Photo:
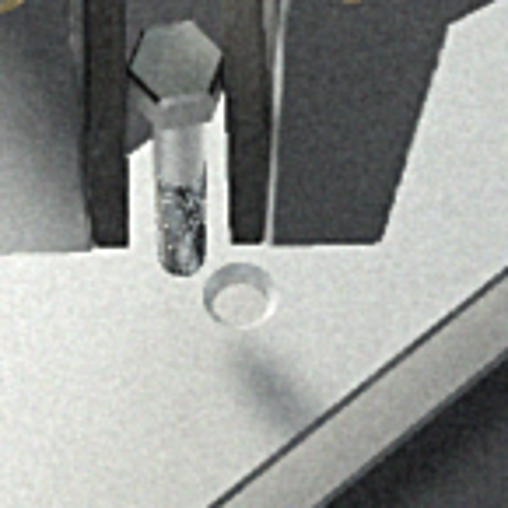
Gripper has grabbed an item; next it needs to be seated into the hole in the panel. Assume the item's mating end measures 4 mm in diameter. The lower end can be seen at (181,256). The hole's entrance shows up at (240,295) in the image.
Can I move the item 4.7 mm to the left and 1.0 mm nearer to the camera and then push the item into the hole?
No. That move goes the wrong way. Tilt the item's back end 3° further from the camera, pivoting on its lower end. Shift the item 4.7 mm to the right and 1.0 mm nearer to the camera. Then push it straight in.
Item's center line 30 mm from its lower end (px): (176,65)
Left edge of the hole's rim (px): (211,296)
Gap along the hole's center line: 5.1 mm
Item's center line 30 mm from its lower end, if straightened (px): (172,44)
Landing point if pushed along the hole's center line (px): (182,285)
